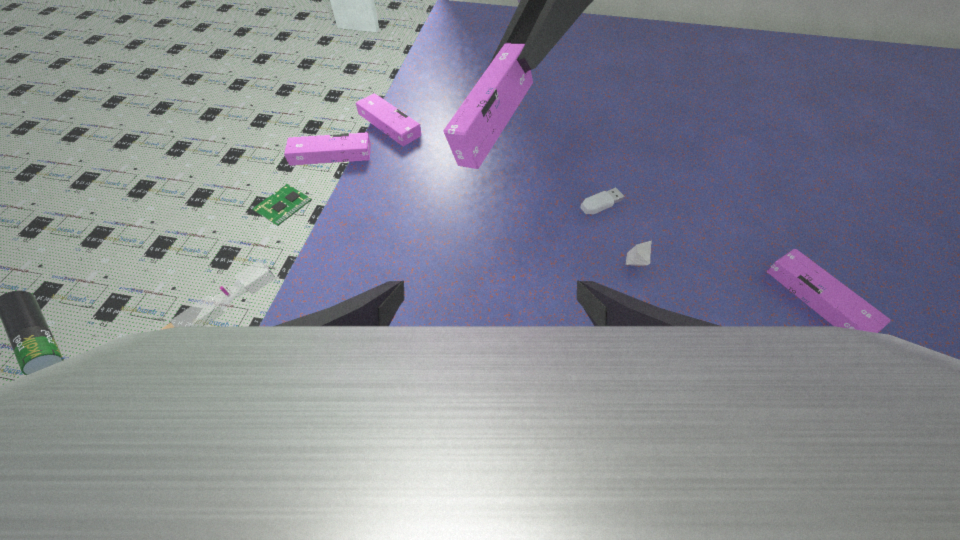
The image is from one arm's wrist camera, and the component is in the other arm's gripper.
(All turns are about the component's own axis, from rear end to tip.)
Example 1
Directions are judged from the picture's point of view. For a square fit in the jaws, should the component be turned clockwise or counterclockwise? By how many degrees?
22 deg counterclockwise

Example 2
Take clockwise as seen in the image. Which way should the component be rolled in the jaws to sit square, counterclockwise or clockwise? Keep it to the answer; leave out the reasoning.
counterclockwise

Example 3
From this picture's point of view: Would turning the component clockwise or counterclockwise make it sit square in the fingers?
counterclockwise
